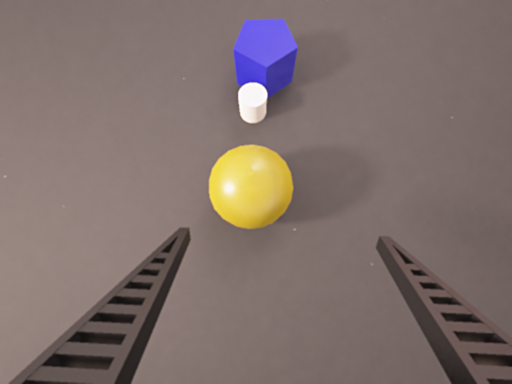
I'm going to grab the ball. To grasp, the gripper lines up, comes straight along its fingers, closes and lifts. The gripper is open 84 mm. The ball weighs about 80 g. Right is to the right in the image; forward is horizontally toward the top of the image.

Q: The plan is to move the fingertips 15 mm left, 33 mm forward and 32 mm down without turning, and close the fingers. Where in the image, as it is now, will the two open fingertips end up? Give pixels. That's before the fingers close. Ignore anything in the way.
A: (184, 186) and (321, 192)

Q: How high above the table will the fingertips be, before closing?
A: 68 mm

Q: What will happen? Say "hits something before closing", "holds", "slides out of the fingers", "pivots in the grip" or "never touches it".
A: never touches it
